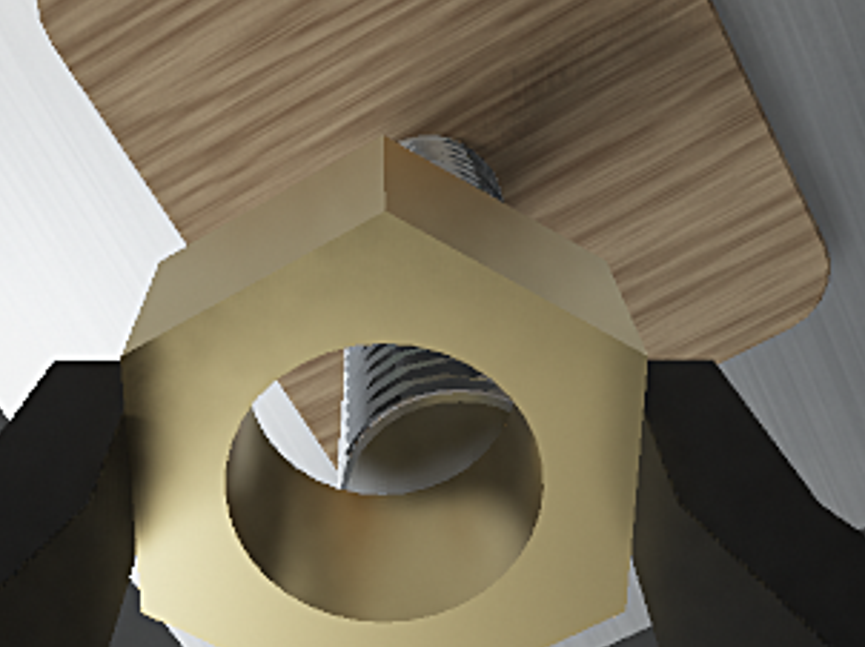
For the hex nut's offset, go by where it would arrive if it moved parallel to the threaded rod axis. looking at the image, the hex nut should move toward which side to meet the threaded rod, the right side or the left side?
the right side
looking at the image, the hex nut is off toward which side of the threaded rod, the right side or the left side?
the left side
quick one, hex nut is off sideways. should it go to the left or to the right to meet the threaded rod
to the right
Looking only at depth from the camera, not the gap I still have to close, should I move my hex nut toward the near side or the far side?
Toward the far side.
